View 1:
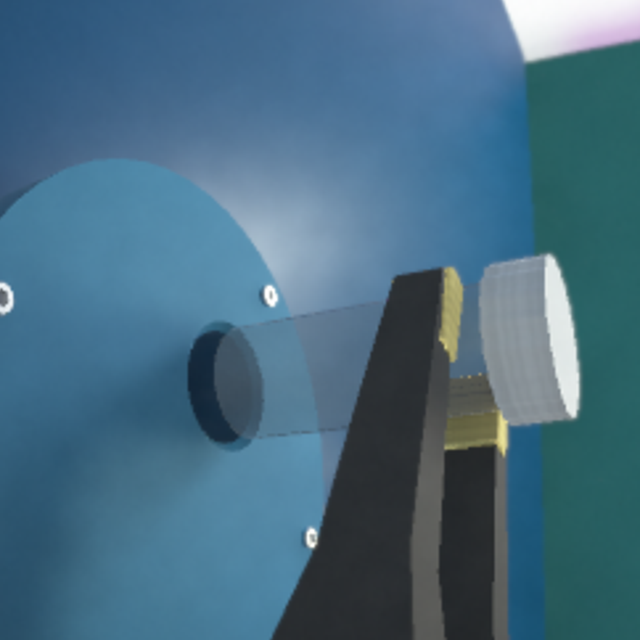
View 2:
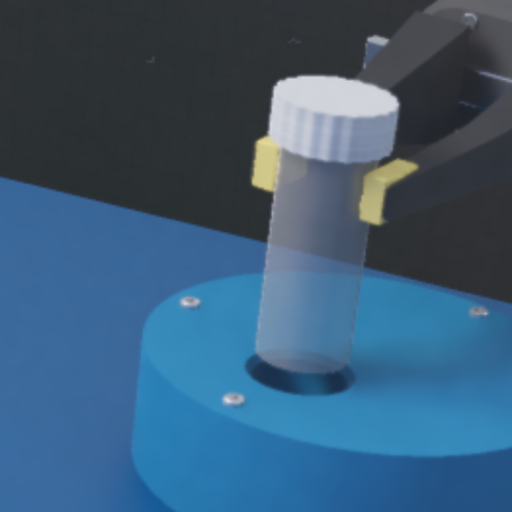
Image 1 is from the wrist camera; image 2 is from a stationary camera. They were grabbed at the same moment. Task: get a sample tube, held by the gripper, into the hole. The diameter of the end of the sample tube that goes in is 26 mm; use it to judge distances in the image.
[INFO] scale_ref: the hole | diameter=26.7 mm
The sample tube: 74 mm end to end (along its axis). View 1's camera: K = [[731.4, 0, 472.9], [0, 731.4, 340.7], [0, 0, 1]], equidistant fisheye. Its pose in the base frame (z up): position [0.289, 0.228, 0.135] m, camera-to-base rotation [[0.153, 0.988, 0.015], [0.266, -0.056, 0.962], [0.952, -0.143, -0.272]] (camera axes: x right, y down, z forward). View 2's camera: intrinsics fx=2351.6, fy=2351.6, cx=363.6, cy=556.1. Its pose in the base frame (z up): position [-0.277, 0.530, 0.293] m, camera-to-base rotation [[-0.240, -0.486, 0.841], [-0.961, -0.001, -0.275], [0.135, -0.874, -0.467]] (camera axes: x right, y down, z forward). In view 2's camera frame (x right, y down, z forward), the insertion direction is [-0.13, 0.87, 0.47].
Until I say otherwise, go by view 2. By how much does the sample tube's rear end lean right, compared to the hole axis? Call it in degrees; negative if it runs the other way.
0
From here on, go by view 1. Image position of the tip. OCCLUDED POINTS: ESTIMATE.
[244, 383]
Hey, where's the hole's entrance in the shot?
[228, 385]
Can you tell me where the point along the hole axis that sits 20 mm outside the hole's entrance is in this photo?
[300, 375]
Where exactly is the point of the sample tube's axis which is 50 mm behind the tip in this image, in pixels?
[448, 353]
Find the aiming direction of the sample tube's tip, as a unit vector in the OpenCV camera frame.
[-0.95, 0.14, 0.27]
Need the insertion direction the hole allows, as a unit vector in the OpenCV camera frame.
[-0.95, 0.14, 0.27]
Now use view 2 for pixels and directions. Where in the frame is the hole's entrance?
[300, 372]
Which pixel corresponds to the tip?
[302, 356]
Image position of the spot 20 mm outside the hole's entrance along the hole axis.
[309, 304]
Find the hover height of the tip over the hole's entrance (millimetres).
5 mm
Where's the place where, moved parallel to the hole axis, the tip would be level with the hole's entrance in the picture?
[300, 372]
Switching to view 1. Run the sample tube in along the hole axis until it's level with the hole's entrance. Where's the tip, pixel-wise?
[228, 385]
